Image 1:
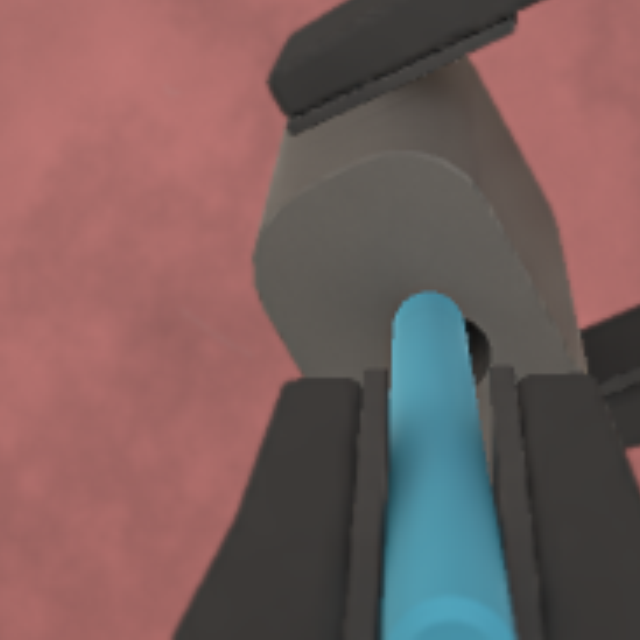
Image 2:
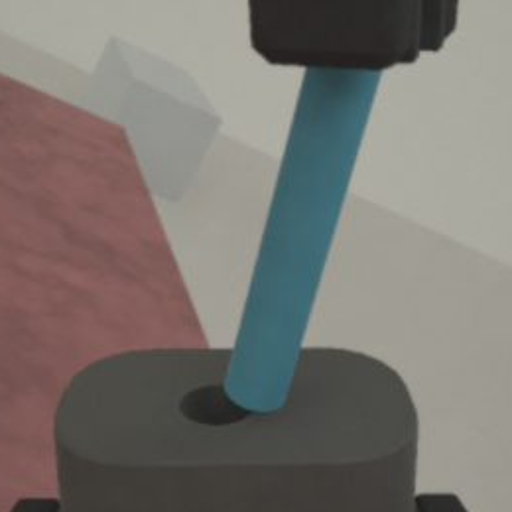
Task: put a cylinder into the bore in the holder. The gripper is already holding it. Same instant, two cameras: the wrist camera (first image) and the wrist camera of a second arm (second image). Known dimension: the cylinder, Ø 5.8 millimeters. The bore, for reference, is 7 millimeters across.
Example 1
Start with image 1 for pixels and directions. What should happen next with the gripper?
Tilt the cylinder's rear end 15 deg away from the viewer, pivoting on its tip. Move the cylinder 1.6 mm to the right and 2.9 mm away from the viewer. Then guide it straight in.
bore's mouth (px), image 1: (448, 355)
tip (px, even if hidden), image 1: (428, 326)
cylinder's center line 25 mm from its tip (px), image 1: (434, 421)
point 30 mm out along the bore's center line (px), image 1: (456, 607)
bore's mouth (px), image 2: (217, 404)
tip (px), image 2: (253, 396)
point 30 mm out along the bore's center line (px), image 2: (211, 82)
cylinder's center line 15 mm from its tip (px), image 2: (291, 256)
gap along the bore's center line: 0.7 mm
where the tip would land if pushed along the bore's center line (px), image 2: (253, 403)
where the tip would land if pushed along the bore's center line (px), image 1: (428, 322)
